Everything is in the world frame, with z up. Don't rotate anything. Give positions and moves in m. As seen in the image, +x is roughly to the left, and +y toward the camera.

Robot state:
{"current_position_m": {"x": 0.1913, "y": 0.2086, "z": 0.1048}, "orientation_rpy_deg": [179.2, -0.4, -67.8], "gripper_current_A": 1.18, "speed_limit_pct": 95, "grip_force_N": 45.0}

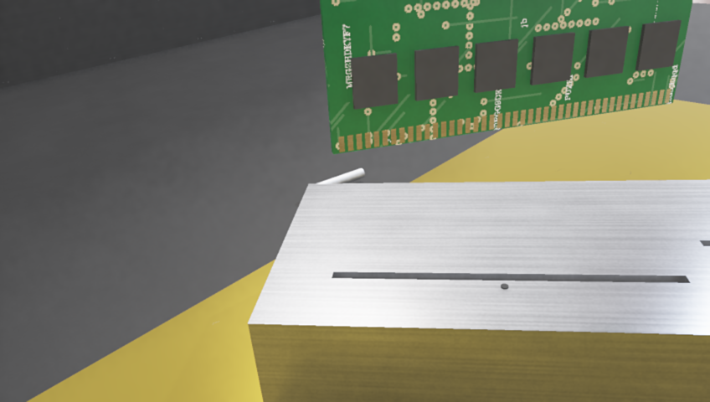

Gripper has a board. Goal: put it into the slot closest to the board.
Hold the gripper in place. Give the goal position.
{"x": 0.1913, "y": 0.2086, "z": 0.1048}
